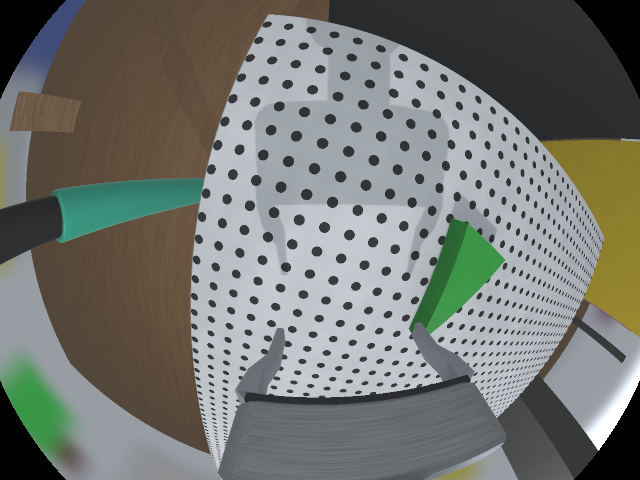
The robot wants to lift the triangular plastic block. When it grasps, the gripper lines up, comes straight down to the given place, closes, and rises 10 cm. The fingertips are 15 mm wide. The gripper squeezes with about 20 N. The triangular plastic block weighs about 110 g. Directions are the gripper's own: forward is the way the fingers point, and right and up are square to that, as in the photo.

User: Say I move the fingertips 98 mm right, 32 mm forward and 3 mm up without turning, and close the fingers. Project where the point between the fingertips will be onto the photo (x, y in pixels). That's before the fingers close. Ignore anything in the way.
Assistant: (440, 303)

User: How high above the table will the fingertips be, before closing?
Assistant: 14 mm

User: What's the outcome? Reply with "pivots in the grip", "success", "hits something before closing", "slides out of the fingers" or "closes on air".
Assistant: success
